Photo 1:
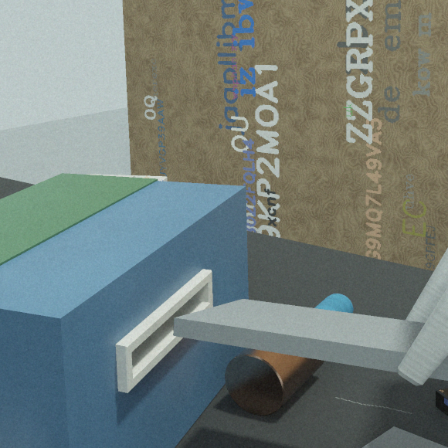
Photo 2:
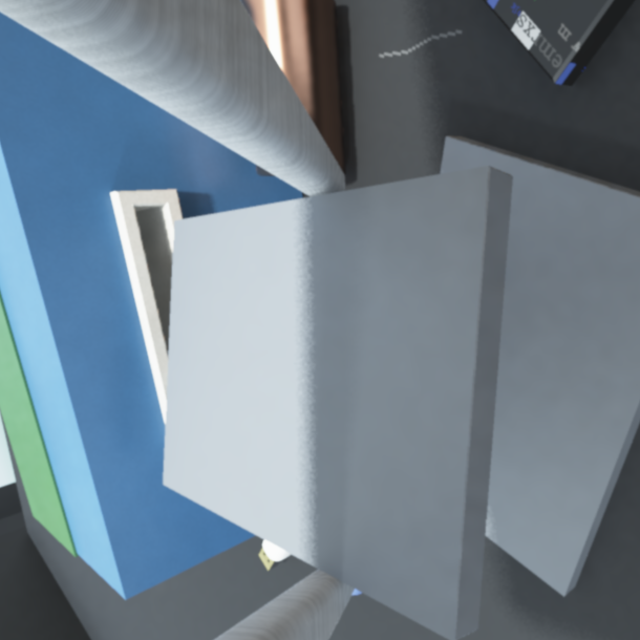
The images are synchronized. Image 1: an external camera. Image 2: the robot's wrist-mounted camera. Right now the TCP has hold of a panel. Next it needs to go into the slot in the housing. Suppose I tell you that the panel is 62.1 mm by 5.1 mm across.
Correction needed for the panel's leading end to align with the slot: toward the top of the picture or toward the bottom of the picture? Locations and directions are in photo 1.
down

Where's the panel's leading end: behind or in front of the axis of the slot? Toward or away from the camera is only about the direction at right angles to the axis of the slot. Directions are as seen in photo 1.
in front

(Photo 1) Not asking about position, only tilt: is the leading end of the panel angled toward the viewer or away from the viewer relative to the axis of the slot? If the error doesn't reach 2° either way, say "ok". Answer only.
ok

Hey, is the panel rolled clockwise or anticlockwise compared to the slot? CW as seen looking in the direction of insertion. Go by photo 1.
clockwise

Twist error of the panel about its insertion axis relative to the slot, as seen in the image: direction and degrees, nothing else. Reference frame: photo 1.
clockwise 15°
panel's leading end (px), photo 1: (211, 315)
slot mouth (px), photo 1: (175, 325)
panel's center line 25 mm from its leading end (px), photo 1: (290, 327)
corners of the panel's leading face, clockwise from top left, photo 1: (173, 317), (242, 298), (241, 313), (172, 335)
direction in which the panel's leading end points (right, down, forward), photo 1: [-0.86, -0.04, 0.51]
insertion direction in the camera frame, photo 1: [-0.86, -0.04, 0.51]
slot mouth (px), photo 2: (179, 333)
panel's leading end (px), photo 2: (179, 354)
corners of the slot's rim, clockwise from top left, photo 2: (135, 206), (166, 204), (217, 443), (191, 452)
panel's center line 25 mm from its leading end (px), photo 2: (230, 363)
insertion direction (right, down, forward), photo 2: [-0.74, -0.09, 0.66]
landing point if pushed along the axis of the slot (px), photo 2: (155, 350)
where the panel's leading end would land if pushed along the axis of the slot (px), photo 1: (170, 309)

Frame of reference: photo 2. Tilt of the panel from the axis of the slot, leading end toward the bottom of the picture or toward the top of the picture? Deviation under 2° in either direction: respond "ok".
ok

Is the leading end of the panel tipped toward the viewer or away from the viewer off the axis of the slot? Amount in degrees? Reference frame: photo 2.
0°
